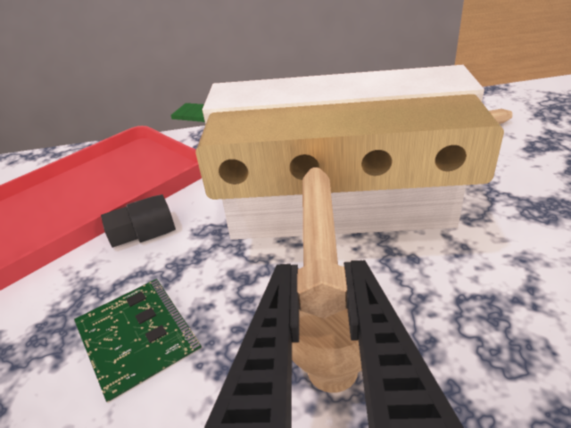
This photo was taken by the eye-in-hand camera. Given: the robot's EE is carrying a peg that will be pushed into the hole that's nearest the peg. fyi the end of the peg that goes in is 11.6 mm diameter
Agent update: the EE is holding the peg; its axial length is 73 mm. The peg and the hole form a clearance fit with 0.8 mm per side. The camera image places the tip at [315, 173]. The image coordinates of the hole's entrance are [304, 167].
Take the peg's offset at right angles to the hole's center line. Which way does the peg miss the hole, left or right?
right
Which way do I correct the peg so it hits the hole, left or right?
left
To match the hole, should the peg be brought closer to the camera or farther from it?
Closer
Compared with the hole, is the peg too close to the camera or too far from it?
Too far
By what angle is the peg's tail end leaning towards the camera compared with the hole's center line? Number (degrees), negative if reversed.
0.0
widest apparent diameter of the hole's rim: 30 px
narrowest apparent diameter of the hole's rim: 26 px
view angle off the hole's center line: 31.5°
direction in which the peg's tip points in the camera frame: [0.02, -0.61, 0.79]
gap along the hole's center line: 3 mm
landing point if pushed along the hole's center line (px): [315, 169]
